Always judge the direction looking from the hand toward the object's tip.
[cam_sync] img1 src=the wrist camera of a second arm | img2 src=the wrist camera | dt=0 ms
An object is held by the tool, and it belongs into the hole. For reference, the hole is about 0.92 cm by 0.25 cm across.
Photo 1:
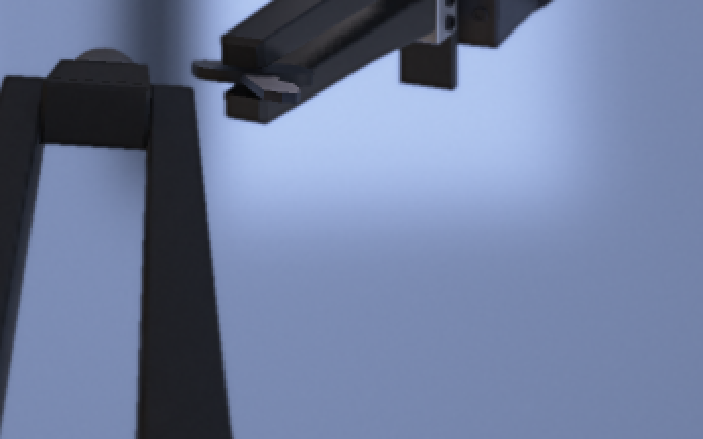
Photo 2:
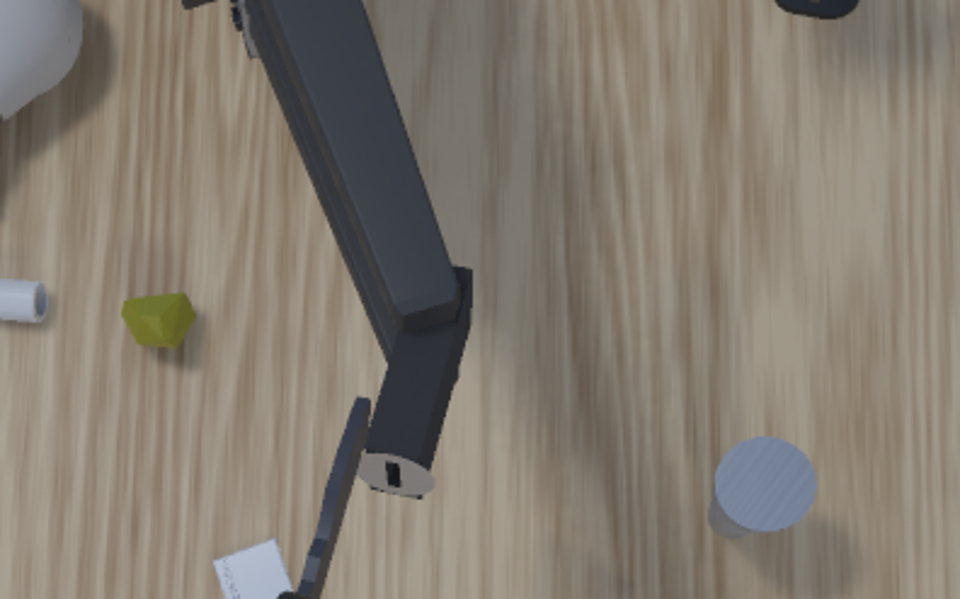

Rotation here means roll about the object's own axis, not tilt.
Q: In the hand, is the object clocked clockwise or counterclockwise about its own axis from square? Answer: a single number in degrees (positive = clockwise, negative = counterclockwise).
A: -8

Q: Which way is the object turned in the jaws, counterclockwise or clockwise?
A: Counterclockwise
